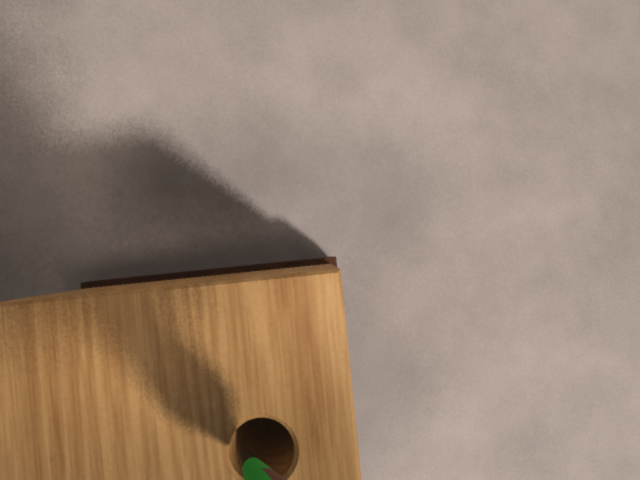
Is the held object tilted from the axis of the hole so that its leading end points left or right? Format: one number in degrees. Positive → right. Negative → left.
-23
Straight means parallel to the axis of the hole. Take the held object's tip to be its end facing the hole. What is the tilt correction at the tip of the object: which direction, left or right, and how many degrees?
Right, 23°
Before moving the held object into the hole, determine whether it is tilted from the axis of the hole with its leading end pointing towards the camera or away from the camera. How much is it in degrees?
0 degrees
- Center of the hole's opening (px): (261, 451)
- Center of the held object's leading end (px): (242, 451)
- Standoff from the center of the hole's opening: 0.4 mm
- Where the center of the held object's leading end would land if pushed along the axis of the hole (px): (242, 450)
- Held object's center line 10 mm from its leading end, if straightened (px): (235, 469)
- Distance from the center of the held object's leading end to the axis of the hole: 3.8 mm
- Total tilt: 23 degrees
